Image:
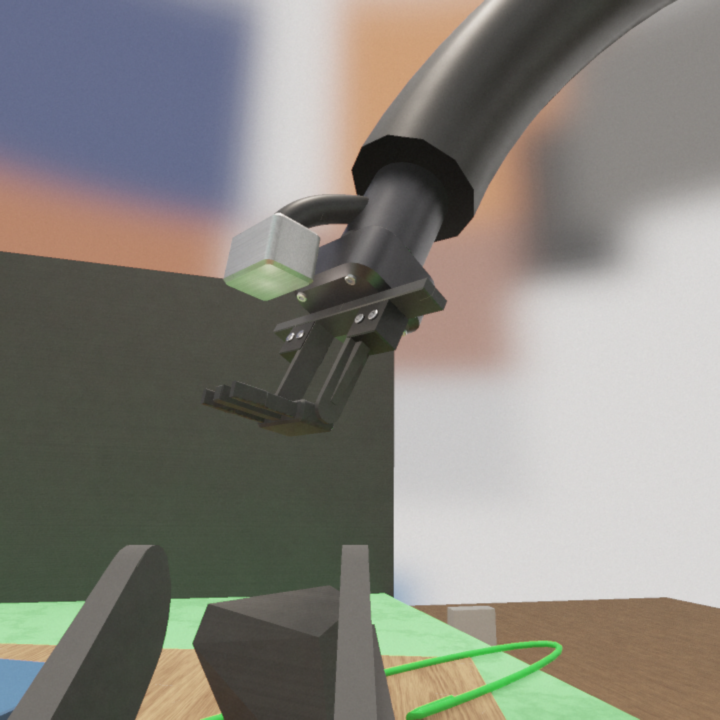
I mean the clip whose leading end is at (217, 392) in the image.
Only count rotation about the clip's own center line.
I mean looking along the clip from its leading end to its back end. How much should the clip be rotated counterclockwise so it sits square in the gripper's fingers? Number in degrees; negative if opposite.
-2.5
